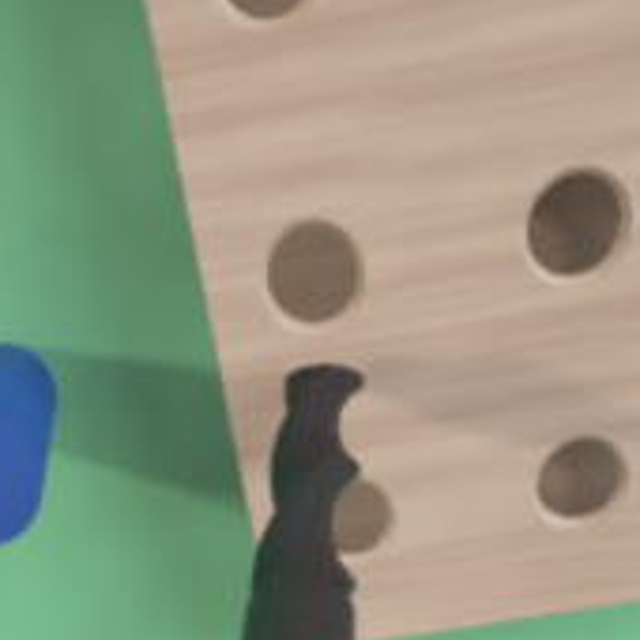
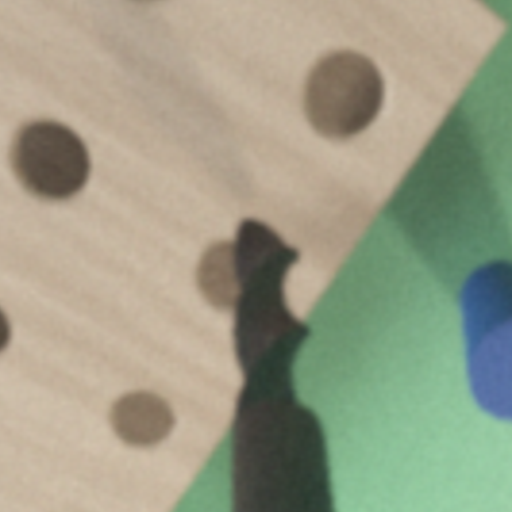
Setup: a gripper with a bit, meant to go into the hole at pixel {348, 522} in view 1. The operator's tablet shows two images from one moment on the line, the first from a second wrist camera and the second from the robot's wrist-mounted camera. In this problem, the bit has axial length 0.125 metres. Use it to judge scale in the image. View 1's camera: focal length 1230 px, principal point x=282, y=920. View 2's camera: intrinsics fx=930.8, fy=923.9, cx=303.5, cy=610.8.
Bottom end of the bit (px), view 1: x=324, y=382
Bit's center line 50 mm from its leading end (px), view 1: x=308, y=536
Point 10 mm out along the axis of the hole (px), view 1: x=350, y=548
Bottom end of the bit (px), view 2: x=265, y=242
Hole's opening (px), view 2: x=347, y=96
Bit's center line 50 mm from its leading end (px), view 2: x=273, y=369
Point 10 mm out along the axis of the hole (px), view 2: x=349, y=109
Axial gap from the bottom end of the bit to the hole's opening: 9.0 mm
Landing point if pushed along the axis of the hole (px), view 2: x=267, y=225
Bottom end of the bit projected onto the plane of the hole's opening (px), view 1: x=323, y=362

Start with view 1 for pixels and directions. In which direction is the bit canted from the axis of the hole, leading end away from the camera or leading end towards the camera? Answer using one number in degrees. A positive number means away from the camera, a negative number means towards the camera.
-1

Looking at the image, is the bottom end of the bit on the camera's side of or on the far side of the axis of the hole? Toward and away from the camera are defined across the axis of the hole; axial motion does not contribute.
Camera's side

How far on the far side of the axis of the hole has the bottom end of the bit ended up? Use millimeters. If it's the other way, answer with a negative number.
-26.6

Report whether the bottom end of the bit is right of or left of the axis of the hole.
Left

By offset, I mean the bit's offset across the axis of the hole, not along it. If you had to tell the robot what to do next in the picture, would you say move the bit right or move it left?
I'd say move it right.

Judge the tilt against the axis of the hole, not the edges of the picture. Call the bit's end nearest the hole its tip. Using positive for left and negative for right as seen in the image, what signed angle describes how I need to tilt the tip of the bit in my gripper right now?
3°

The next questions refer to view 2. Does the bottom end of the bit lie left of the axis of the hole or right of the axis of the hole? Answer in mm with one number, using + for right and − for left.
-14.7

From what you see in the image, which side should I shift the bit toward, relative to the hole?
The right
